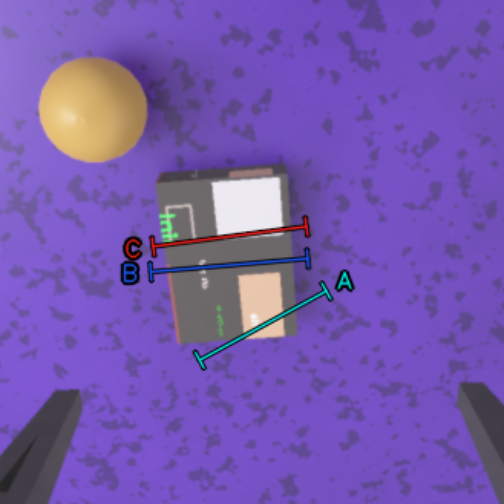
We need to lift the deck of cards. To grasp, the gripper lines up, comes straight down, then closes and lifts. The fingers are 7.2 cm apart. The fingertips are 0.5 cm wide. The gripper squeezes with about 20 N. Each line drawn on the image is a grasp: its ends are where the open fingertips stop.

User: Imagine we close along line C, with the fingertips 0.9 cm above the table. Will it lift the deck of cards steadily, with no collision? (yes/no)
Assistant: yes
